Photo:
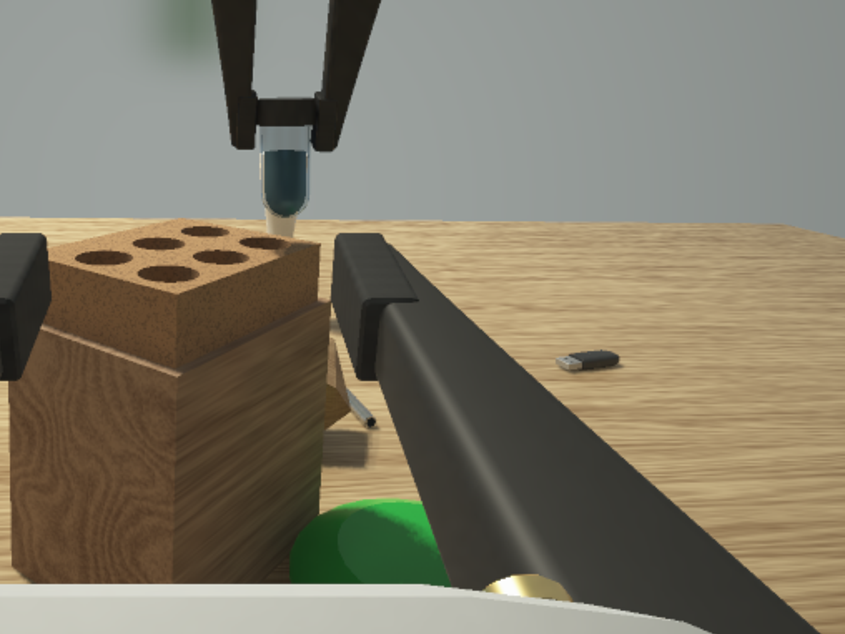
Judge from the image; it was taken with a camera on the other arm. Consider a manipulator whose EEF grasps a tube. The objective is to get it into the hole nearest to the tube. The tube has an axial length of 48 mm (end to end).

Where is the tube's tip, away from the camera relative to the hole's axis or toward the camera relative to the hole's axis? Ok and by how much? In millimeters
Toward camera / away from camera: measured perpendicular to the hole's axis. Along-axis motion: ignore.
Unclear from this view: somewhere between 4.0 mm toward and 9.0 mm away. A closer look or another angle would help.
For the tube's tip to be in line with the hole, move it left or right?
left
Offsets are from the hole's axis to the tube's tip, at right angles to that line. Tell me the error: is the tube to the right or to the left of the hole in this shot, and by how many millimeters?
To the right, 7.8 millimeters
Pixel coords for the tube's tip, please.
(285, 217)
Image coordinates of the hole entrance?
(265, 243)
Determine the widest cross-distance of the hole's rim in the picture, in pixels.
53 px
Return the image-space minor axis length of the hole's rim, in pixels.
12 px
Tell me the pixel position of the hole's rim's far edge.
(265, 237)
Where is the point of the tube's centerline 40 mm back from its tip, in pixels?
(285, 119)
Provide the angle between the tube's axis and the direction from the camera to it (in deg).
78 degrees
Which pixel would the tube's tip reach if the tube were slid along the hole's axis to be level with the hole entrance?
(284, 243)
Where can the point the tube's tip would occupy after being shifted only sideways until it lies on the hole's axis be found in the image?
(266, 216)
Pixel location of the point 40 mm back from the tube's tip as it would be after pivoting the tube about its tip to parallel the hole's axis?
(290, 119)
